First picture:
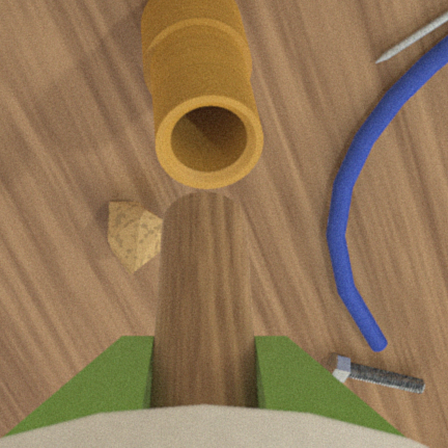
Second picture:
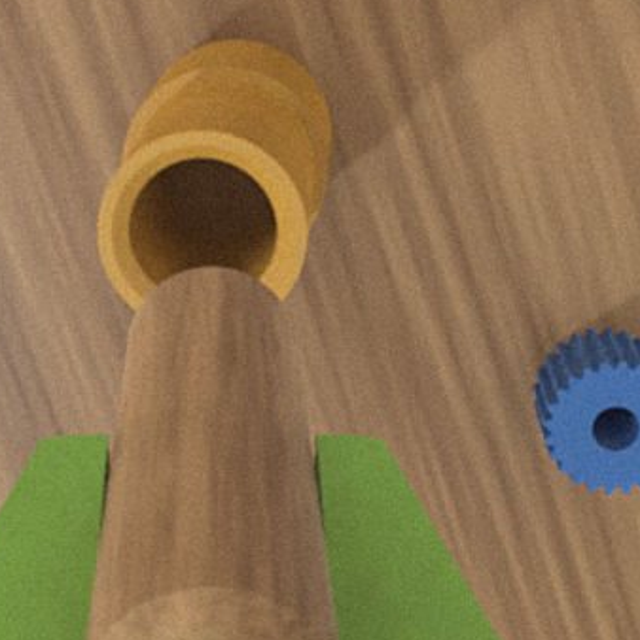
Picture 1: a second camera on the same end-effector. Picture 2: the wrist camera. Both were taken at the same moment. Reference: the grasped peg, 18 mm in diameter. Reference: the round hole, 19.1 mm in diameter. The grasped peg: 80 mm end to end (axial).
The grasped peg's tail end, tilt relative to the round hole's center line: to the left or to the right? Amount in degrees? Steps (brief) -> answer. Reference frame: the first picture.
Tip at (204, 222)
50 mm back along its center line: (204, 389)
If it were straight, that would be at (226, 393)
The difference has a component of 21.6 px to the left
At about 5.9 px/mm, that's 21.6 / 5.9 = 3.7 mm
Its tail end leans asin(3.7 / 50) = 4° that way, so its tip points to the right
So: 4° left

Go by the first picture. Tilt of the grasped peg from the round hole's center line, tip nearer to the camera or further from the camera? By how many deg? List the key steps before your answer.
If it were straight, the grasped peg would be seen about 36° from end-on
It's seen about 34° from end-on
Its tail end leans 36 - 34 = 2° nearer to the camera, so its tip points further from the camera
So: 2° further

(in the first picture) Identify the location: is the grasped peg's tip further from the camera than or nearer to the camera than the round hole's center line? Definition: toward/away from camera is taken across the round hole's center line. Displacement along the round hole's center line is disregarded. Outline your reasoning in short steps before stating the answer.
The first picture: tip at (204, 222), round hole at (209, 143)
The second picture: tip at (212, 341), round hole at (201, 234)
Let g be the gap along the axis, d the offset away from the first picture's camera, and s the offset to the right in the first picture
s ≈ -3.8 mm
In the first picture it looks 16.3 mm out along the axis: 0.52 g + 0.85 d + 0.01 s = 16.3
In the second picture it looks 10.5 mm out along the axis: 0.25 g - 0.87 d + 0.42 s = 10.5
Solving: g = 36.8 mm, d = -3.3 mm
So: Nearer
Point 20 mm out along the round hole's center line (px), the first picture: (216, 188)
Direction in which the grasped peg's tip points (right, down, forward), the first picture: [0.00, -0.50, 0.87]
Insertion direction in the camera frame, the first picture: [-0.08, -0.52, 0.85]
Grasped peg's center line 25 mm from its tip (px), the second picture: (212, 424)
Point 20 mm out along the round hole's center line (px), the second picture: (187, 275)
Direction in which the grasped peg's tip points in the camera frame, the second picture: [0.01, -0.32, 0.95]
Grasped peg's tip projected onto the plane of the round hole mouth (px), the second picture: (234, 257)
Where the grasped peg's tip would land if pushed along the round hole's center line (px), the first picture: (192, 134)
